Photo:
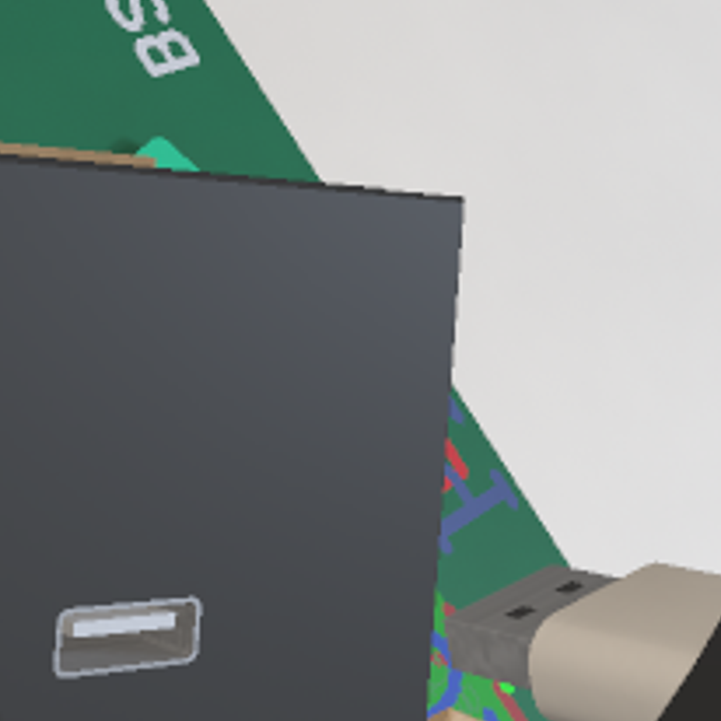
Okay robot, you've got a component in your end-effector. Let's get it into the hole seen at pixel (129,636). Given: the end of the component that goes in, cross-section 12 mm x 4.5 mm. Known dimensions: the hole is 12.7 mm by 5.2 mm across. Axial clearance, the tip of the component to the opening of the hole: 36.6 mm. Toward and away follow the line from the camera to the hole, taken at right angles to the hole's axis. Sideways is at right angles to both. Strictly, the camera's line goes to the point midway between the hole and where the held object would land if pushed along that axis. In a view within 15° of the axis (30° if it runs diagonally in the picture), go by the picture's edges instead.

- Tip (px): x=502, y=615
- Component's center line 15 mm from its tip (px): x=632, y=645
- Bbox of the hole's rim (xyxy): [58, 601, 196, 673]
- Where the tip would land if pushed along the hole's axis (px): x=259, y=546

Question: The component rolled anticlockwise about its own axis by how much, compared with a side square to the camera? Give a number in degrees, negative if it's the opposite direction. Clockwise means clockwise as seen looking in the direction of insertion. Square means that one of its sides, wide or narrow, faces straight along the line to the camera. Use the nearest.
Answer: 32.2

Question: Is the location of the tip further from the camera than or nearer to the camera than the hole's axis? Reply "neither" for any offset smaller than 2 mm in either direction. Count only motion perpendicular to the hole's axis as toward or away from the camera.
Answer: Further

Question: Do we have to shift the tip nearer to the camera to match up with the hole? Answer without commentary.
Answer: Yes

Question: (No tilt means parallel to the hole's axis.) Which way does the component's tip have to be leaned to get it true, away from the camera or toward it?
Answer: Away

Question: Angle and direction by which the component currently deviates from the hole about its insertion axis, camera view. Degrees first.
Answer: 16.8° counterclockwise

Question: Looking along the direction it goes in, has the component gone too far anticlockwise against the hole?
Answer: Yes
